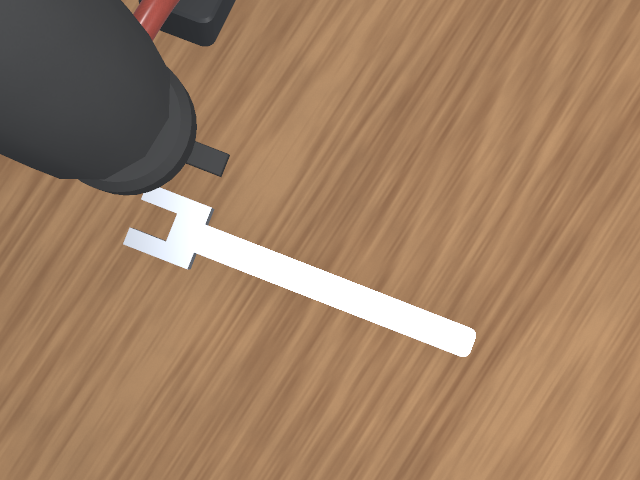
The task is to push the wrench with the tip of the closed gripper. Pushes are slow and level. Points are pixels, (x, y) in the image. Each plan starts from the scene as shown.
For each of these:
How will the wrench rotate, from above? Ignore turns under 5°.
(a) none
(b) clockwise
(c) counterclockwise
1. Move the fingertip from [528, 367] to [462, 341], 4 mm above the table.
a
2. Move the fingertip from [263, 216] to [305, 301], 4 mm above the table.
a
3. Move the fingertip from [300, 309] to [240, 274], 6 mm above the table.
a
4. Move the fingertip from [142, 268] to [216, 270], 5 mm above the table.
a
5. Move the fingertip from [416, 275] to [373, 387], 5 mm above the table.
b
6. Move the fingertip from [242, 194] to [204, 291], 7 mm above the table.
c
